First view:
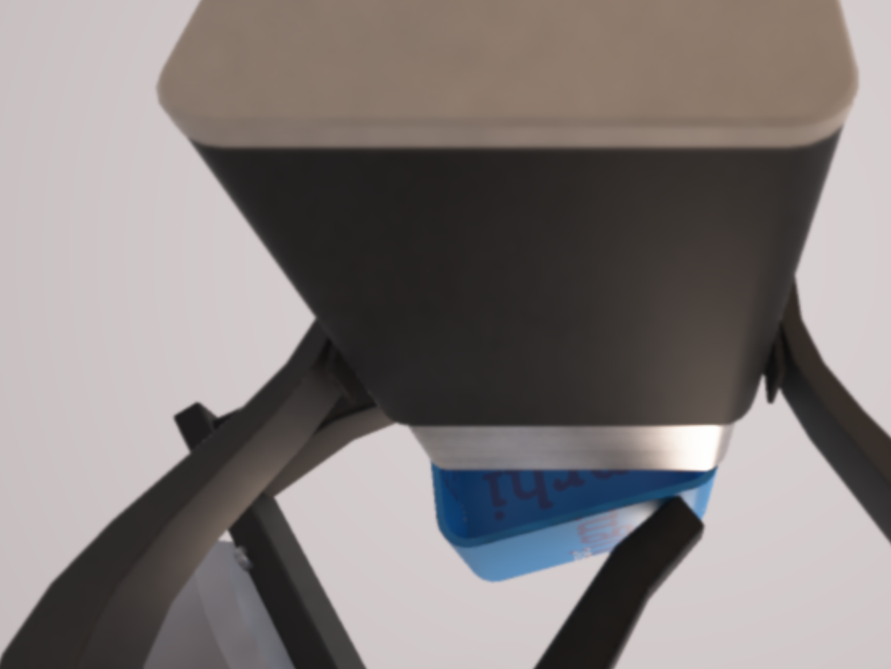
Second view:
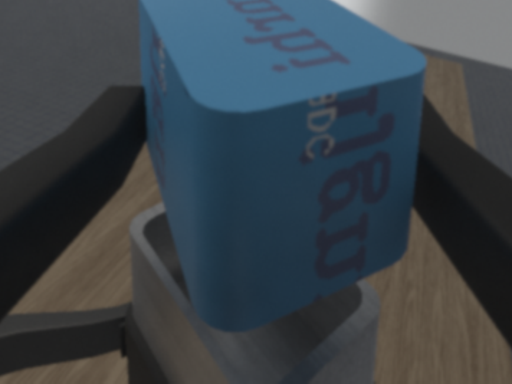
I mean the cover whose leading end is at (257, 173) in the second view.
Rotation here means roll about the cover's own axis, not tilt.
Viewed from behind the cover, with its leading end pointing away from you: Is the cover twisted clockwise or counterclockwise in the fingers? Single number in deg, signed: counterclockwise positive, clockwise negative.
25.0

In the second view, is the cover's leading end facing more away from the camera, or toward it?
Away

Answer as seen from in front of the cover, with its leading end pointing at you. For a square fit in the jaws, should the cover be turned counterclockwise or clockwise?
Counterclockwise
